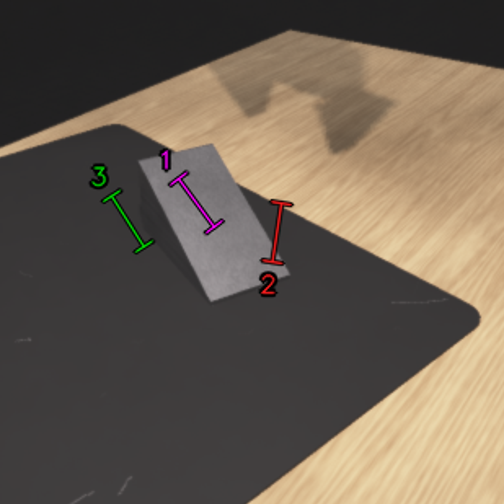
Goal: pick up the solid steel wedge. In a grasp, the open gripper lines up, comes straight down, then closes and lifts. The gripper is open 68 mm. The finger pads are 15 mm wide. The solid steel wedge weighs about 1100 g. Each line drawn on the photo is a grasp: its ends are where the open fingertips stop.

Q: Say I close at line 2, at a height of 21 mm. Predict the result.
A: The fingers miss it, and close on air.
